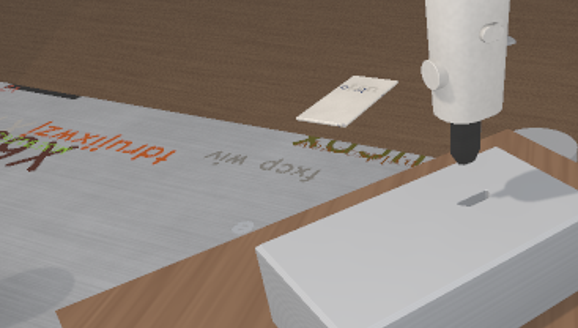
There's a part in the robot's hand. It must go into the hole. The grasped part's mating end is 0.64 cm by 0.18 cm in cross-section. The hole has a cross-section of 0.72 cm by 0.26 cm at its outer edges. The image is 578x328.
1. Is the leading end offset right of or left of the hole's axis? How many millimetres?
left, 1.1 mm
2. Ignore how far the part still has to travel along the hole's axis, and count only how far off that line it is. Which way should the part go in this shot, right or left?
It should go right.
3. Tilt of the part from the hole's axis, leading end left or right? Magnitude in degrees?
left, 1.9°
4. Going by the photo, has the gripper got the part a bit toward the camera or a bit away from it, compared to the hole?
A bit toward the camera, 0.8 mm.
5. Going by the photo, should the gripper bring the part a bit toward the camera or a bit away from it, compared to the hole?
A bit away from the camera, 0.8 mm.
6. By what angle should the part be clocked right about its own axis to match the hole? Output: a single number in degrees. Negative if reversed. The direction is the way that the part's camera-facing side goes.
-0.1
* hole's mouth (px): (475, 198)
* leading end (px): (468, 161)
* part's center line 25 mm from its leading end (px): (468, 24)
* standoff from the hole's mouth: 8.2 mm
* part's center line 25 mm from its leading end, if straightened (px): (462, 22)
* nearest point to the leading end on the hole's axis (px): (474, 159)
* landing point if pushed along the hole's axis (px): (469, 201)
